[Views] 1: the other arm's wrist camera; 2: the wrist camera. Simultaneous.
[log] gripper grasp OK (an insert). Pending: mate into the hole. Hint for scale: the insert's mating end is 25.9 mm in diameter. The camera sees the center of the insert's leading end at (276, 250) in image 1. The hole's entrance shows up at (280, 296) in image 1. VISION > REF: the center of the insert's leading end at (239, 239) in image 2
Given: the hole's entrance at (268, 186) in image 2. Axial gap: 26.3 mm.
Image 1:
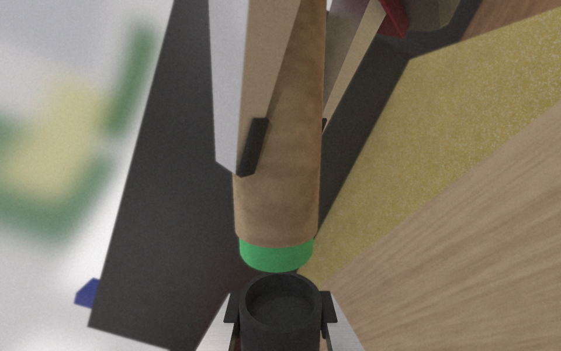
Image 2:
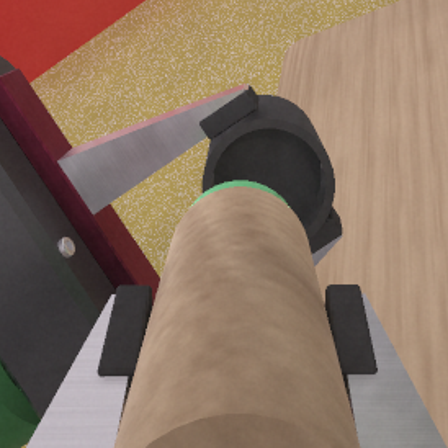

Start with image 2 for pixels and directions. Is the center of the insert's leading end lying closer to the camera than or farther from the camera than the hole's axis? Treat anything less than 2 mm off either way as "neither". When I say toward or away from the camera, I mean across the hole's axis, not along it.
farther
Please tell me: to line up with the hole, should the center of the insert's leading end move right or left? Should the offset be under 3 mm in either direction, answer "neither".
right
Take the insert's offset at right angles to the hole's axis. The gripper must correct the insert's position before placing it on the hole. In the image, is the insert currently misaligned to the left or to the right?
To the left
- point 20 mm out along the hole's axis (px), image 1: (280, 253)
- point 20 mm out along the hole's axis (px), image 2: (272, 213)
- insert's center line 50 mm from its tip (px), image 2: (238, 379)
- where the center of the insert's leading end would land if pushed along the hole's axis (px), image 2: (240, 199)
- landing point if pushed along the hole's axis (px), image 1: (276, 311)
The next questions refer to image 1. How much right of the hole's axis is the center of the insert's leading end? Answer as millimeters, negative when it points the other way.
-1.5
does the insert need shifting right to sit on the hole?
yes
